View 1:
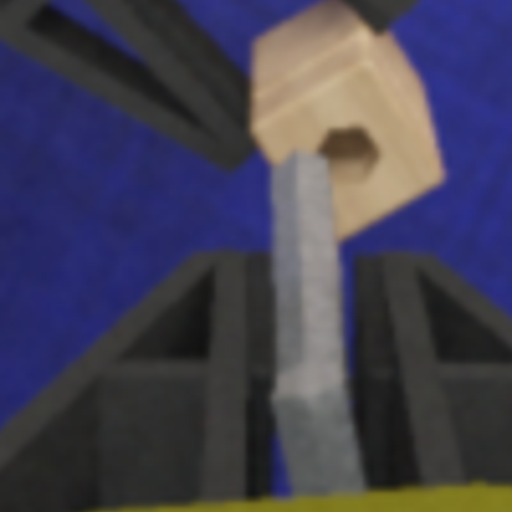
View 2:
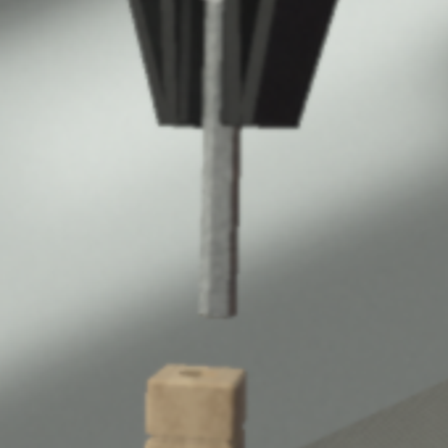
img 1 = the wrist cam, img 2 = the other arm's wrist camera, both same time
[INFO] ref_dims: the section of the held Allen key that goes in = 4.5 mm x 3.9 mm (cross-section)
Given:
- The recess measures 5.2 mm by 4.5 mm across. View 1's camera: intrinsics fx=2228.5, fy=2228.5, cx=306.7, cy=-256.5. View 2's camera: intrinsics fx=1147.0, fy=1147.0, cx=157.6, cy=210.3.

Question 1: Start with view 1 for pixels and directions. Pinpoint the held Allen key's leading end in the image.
[302, 177]

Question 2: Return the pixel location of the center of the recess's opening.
[347, 155]

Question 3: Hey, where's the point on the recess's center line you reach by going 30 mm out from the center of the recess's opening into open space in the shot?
[366, 317]

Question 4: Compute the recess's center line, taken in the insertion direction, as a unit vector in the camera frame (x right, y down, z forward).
[-0.02, -0.15, 0.99]

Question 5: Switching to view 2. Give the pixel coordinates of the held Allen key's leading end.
[217, 316]

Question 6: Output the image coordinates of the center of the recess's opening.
[198, 373]

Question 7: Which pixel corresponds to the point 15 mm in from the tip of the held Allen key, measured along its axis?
[220, 188]

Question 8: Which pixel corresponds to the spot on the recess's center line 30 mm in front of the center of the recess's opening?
[205, 124]

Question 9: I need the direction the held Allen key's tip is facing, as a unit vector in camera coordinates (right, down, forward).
[-0.03, 1.00, 0.04]

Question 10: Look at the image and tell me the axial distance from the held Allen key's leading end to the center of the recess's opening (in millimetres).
7.4

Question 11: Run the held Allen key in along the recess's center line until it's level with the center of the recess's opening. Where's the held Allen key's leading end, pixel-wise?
[215, 378]

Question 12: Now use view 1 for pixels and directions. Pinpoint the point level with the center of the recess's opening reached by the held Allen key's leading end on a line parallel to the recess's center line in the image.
[300, 143]

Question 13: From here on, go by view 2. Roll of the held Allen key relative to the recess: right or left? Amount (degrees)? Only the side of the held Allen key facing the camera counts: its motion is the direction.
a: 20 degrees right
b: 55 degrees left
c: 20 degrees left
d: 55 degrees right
c

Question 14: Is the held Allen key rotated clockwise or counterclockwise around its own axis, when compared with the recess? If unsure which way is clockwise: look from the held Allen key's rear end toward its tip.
clockwise

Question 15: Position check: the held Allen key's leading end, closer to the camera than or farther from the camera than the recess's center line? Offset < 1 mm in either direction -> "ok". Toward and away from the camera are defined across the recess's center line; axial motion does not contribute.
closer

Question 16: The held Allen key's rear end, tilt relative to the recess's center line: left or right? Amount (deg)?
0 degrees

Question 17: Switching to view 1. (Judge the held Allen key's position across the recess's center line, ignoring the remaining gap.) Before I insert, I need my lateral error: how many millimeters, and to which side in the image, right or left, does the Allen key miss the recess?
3.4 mm, left

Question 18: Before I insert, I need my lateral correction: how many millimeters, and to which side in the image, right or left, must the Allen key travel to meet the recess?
3.4 mm, right
